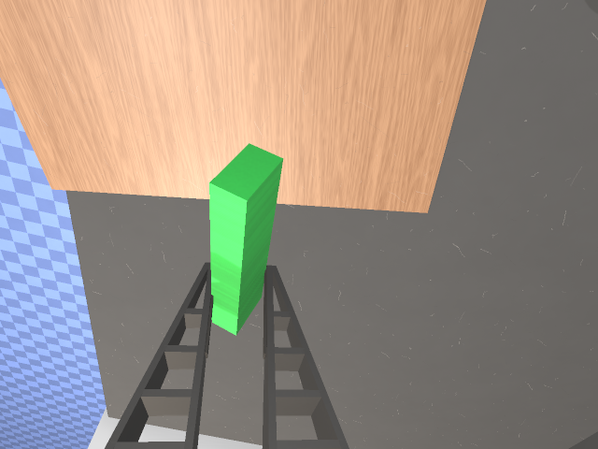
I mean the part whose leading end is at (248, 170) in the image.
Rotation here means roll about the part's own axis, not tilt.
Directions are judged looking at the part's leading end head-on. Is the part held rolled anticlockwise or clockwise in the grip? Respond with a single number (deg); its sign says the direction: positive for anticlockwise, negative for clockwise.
-29
